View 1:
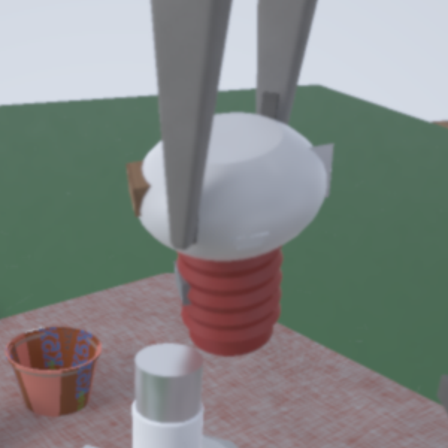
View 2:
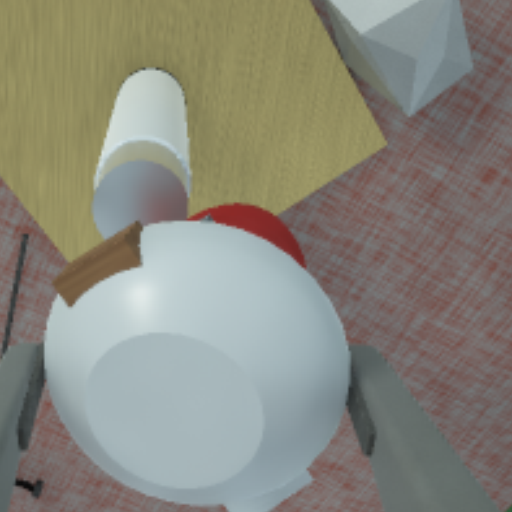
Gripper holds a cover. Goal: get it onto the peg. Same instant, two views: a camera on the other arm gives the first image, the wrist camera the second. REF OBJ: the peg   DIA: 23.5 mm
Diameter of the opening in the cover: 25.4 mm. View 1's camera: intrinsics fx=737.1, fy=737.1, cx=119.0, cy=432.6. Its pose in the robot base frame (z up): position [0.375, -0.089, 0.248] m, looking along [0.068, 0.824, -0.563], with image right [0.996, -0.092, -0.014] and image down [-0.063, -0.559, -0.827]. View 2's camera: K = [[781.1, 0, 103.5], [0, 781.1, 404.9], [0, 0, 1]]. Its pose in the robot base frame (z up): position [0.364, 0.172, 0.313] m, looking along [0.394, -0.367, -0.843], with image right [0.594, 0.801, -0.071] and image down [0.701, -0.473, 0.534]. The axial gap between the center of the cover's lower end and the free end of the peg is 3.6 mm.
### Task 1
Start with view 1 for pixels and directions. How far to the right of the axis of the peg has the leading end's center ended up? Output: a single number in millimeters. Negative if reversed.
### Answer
20.8
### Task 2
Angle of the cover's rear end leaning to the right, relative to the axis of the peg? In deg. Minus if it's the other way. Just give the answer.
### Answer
-5
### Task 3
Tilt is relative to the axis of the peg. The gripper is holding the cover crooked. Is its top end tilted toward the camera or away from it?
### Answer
toward
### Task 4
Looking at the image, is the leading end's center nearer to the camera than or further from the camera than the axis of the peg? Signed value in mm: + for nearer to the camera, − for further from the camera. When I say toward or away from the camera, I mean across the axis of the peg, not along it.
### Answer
-17.3
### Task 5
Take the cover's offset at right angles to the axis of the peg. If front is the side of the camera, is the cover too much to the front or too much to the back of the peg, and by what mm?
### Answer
Too much to the back, 17.3 mm.
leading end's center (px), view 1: (230,330)
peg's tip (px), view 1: (169,359)
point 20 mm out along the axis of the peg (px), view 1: (170,305)
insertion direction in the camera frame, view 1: [0.01, 0.83, 0.56]
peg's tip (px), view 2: (140,208)
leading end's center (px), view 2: (238,262)
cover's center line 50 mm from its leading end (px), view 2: (196,358)
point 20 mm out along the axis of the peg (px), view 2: (137,237)
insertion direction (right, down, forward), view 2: [0.07, -0.53, 0.84]
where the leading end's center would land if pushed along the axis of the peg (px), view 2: (237,257)
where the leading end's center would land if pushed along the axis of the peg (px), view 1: (230,338)
